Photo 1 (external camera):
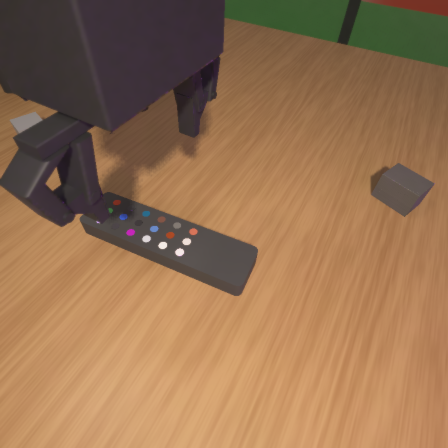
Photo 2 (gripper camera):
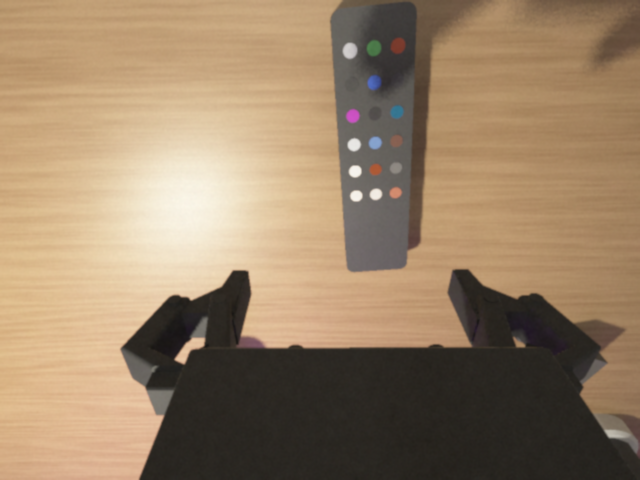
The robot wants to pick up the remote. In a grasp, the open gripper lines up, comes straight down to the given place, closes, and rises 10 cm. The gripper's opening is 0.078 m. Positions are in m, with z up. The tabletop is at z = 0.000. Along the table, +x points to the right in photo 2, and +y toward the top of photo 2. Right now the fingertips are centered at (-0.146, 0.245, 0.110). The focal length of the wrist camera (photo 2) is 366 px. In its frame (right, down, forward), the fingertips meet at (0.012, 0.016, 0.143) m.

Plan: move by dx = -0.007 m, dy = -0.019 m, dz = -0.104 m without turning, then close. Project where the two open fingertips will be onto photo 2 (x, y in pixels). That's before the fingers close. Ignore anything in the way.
(269, 207) and (387, 206)

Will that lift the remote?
No.

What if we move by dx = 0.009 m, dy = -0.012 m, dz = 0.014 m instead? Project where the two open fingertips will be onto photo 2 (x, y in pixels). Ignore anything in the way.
(270, 331) and (478, 331)

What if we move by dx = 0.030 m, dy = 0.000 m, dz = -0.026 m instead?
(326, 247) and (499, 246)
